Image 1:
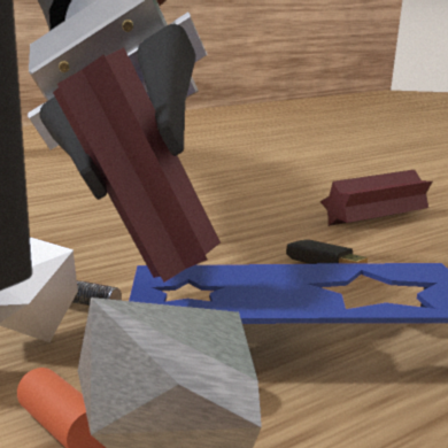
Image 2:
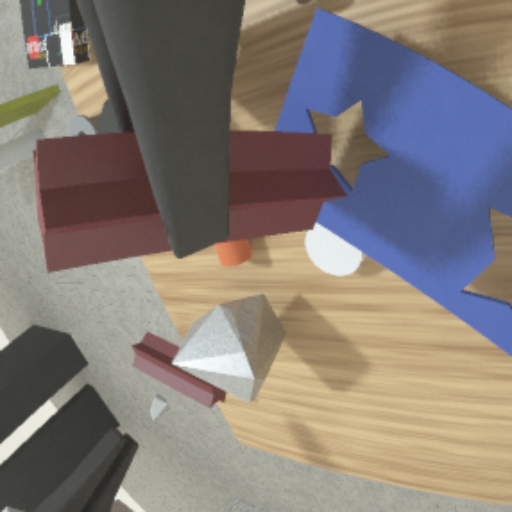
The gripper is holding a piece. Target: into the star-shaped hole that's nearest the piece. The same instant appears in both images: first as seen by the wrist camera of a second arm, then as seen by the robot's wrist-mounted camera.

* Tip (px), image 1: (186, 263)
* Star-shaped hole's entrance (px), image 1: (188, 290)
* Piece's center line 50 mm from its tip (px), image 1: (127, 149)
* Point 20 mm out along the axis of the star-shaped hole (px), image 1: (188, 244)
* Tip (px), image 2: (311, 178)
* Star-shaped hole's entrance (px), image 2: (341, 144)
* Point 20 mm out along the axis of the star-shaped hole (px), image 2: (316, 161)
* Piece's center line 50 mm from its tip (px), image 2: (162, 187)
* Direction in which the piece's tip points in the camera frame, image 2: [0.82, -0.19, 0.55]
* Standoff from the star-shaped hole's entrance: 15 mm
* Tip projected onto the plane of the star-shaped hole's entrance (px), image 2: (330, 164)
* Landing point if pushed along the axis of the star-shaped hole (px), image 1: (186, 297)
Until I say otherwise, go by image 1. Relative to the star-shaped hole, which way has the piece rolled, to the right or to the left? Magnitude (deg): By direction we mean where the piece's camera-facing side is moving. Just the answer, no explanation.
0 deg
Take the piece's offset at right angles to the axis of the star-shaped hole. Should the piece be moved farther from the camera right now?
Yes
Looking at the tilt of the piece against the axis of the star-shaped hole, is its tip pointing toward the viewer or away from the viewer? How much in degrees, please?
Toward, 3 deg
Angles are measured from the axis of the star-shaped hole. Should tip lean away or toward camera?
away
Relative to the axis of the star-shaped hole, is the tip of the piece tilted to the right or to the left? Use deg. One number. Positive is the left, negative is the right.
-27
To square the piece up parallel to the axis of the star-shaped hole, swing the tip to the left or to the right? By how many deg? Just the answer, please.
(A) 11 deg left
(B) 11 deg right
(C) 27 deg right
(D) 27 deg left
D
